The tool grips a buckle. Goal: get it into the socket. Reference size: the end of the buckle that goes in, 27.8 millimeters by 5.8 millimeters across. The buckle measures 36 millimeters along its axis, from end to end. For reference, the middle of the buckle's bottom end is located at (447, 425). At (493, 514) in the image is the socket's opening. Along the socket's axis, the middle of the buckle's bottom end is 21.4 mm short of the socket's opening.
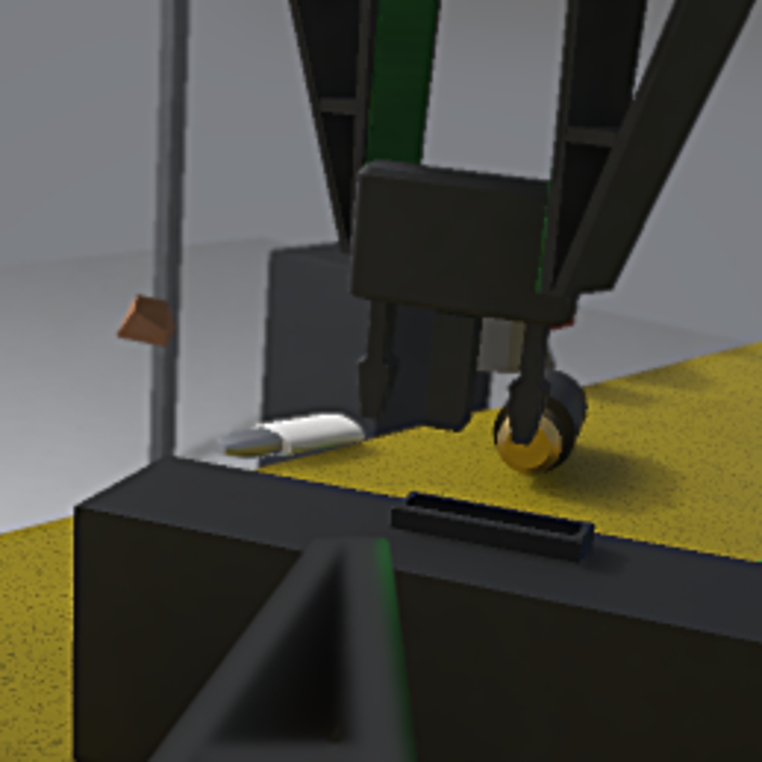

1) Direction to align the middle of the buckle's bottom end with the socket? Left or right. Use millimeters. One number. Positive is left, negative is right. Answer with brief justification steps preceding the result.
Leading end at (447, 425), socket at (493, 514)
Gap along the axis ≈ 21.4 mm
Pushed straight in, it lands at (434, 563)
Its miss has a component of 53.6 px left
Scale that way ≈ 6.42 px/mm
Offset = 53.6 / 6.42 = 8.3 mm
Answer: -8.3

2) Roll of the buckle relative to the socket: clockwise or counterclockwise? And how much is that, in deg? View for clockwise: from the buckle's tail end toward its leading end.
Counterclockwise, 3 degrees

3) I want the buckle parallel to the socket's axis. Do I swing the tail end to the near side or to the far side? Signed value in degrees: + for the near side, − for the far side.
-3

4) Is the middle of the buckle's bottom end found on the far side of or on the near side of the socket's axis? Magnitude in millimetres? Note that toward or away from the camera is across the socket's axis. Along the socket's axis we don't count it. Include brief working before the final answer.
Leading end at (447, 425), socket at (493, 514)
Gap along the axis ≈ 21.4 mm
Pushed straight in, it lands at (434, 563)
Its miss has a component of 54.3 px to the near side
Scale that way ≈ 2.13 px/mm
Offset = 54.3 / 2.13 = 25.5 mm
Answer: Near side, 25.5 mm

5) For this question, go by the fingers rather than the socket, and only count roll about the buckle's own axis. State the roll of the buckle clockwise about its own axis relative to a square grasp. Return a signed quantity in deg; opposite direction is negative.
-25
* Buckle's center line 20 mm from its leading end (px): (462, 289)
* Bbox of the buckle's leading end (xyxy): [359, 406, 536, 445]
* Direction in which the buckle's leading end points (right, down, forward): [-0.06, 0.92, 0.39]
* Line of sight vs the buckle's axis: 72 degrees
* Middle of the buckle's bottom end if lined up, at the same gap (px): (507, 387)
